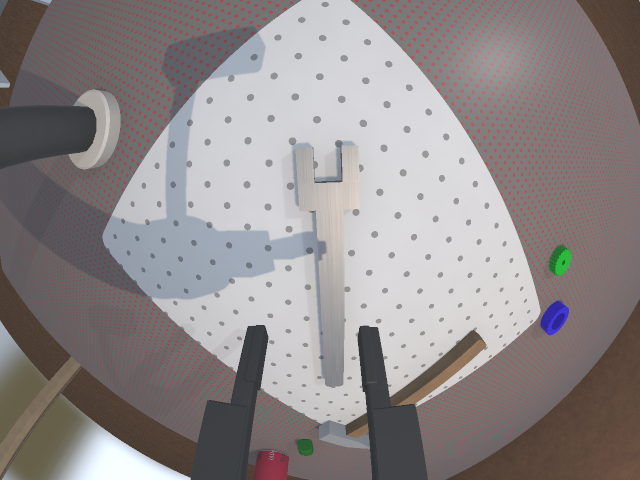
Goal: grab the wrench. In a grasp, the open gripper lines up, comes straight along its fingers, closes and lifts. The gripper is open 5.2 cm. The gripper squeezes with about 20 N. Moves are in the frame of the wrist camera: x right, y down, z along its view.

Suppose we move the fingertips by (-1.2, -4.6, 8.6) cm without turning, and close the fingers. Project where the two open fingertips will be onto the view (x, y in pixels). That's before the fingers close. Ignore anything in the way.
(272, 247) and (330, 247)

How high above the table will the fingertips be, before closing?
0.7 cm

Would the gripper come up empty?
Yes
